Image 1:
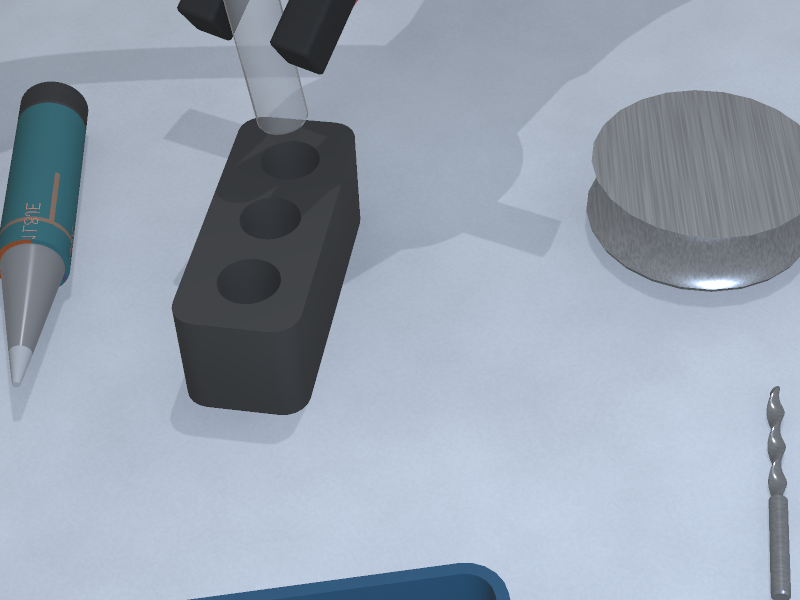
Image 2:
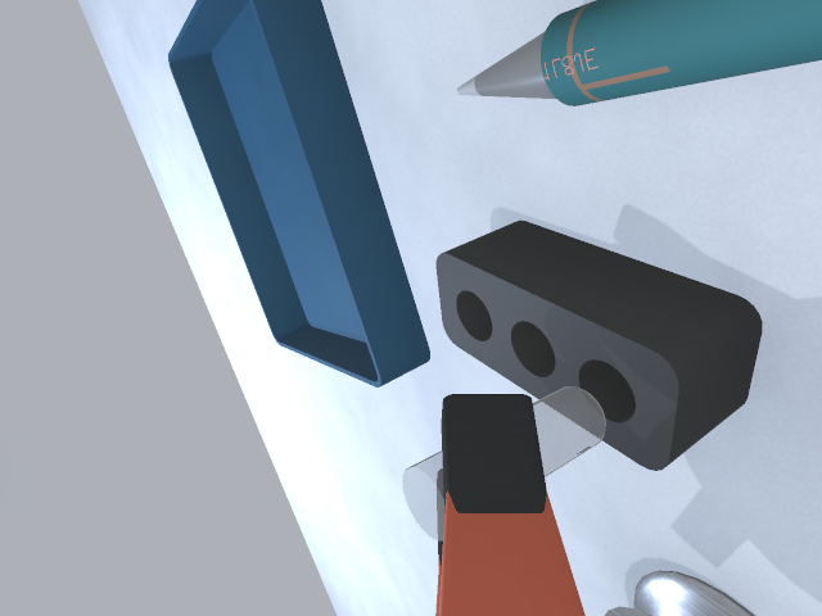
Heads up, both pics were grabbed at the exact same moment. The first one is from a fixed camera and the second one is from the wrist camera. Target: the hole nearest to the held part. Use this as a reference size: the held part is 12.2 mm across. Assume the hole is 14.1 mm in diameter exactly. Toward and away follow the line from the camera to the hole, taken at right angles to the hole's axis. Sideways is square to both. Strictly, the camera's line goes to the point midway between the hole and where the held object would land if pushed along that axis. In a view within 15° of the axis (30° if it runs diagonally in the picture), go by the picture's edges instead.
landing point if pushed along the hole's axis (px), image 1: [287, 153]
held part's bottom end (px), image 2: [581, 414]

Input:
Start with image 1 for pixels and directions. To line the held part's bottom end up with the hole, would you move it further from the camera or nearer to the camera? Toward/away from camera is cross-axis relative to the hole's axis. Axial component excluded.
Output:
nearer

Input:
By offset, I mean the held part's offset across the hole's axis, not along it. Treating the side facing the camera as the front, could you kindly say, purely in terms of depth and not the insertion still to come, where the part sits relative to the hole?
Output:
Behind it
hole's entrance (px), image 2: [605, 391]
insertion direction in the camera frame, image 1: [0.03, 0.71, 0.71]
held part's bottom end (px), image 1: [283, 120]
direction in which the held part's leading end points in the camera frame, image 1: [0.17, 0.74, 0.65]
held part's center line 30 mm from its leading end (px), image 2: [464, 481]
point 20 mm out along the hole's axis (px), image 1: [282, 92]
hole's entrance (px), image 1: [290, 160]
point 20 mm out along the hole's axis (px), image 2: [534, 438]

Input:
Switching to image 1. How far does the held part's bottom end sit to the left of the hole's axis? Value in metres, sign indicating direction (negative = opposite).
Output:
0.0005

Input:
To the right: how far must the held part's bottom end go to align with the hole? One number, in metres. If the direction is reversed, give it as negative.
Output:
0.0005

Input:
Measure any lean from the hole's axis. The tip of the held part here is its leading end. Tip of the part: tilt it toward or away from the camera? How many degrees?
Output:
Away, 5°

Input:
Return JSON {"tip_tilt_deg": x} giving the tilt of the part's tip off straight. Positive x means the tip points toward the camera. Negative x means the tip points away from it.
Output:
{"tip_tilt_deg": 5}
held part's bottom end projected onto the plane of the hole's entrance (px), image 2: [615, 391]
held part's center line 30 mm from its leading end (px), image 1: [254, 10]

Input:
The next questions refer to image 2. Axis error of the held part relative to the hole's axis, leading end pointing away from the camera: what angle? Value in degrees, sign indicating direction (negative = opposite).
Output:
8

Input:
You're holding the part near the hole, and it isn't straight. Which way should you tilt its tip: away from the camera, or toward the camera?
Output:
toward
